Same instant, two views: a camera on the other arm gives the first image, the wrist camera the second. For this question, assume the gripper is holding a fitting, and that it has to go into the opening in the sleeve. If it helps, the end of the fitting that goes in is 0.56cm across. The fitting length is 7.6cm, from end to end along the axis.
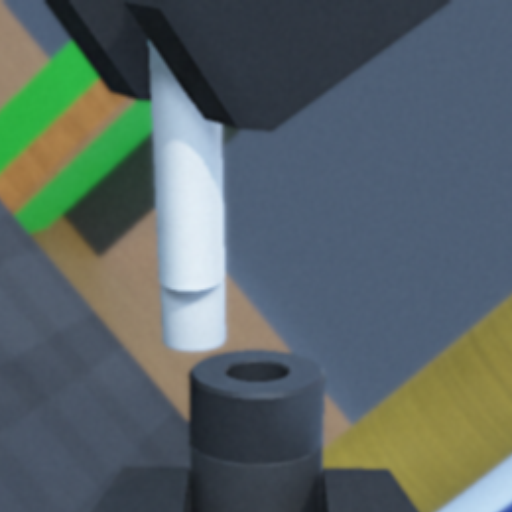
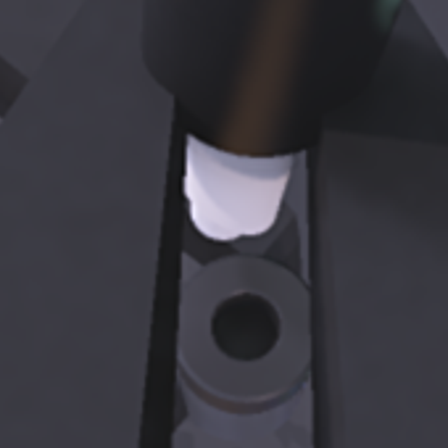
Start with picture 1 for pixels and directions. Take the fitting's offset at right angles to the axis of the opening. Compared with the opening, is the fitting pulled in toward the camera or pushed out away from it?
Pulled in

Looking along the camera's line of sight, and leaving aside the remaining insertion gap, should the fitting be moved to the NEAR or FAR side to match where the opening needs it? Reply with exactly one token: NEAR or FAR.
FAR

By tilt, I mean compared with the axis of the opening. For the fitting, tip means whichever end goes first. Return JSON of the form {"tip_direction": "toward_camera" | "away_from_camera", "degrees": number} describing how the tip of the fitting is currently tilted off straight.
{"tip_direction": "toward_camera", "degrees": 2}

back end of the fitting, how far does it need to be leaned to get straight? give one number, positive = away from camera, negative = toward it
-2°

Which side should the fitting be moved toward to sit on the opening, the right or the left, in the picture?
right

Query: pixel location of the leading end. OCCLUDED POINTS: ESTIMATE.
[194, 342]

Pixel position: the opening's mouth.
[257, 370]

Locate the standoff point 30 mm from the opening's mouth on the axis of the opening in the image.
[259, 44]

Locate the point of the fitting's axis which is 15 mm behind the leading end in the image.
[188, 172]

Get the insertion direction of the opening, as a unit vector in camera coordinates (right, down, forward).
[-0.01, 0.91, 0.42]

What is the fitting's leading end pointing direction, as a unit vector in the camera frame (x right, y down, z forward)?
[0.01, 0.92, 0.40]

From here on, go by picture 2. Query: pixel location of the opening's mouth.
[247, 326]

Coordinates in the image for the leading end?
[223, 208]

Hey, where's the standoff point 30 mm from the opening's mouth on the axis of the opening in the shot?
[261, 241]

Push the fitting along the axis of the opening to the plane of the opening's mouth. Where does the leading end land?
[221, 224]

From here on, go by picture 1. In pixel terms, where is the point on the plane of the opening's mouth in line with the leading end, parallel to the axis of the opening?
[194, 398]
